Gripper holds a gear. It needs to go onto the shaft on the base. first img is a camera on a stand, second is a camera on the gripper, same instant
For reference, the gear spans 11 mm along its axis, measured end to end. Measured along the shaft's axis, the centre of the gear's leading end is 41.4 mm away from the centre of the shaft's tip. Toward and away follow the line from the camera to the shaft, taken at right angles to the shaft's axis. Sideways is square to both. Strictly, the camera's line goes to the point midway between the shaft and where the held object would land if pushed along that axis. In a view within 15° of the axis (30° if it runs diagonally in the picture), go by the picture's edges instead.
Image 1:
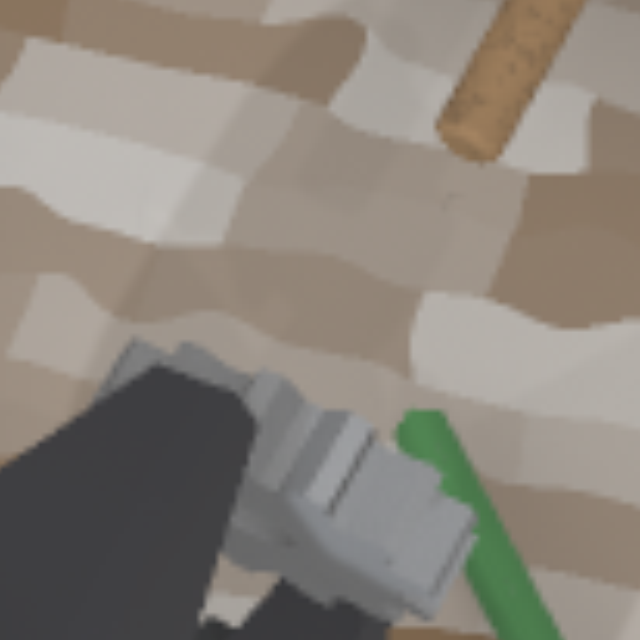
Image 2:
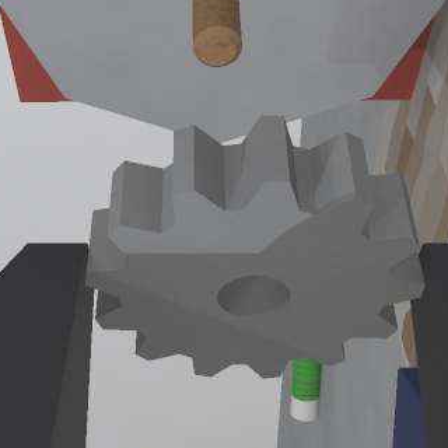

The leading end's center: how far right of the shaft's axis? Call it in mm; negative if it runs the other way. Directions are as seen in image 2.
+4
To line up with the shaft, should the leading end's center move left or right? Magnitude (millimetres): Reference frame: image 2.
left, 4 mm
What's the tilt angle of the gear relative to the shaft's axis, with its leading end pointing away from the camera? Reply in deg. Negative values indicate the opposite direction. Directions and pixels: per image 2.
0
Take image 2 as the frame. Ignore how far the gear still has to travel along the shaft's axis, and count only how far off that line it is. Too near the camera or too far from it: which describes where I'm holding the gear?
Too far from it.
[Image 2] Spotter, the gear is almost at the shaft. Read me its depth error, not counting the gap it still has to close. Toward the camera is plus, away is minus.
-2 mm
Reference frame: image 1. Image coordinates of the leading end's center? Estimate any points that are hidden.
(301,444)
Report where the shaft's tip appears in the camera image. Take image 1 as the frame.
(463,148)
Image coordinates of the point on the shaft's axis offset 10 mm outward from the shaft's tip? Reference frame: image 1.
(425,216)
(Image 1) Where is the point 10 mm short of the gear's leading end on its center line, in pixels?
(260,516)
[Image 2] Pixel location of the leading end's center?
(250,235)
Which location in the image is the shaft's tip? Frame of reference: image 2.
(217,51)
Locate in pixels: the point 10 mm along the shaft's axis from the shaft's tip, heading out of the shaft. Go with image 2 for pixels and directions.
(219,88)
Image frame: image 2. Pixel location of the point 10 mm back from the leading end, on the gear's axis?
(253,290)
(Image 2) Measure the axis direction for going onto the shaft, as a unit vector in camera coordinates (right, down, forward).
[-0.01, -0.80, 0.60]
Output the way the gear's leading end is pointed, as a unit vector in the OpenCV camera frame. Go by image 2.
[0.00, -0.81, 0.59]
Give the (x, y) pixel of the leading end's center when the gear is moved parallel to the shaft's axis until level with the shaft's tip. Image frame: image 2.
(238,58)
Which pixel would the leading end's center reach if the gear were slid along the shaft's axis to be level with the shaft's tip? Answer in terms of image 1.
(459,159)
